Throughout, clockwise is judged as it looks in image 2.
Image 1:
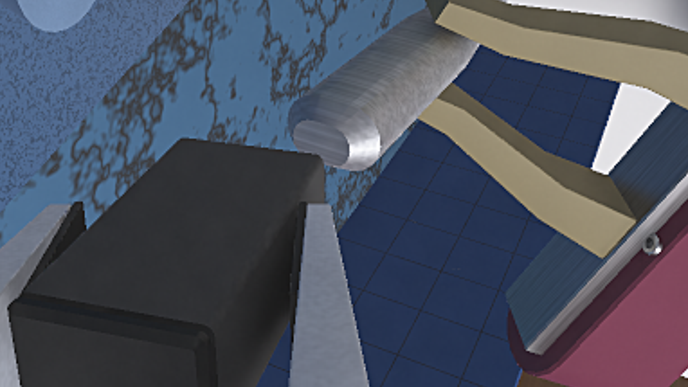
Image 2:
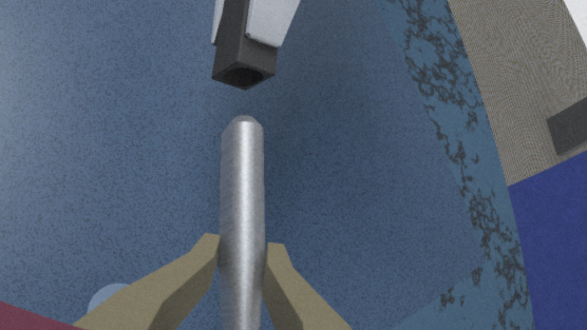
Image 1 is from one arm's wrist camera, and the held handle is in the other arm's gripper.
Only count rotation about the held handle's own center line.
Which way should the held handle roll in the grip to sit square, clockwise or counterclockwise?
counterclockwise
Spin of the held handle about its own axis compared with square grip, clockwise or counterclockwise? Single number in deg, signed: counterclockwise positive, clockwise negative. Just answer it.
-24.0
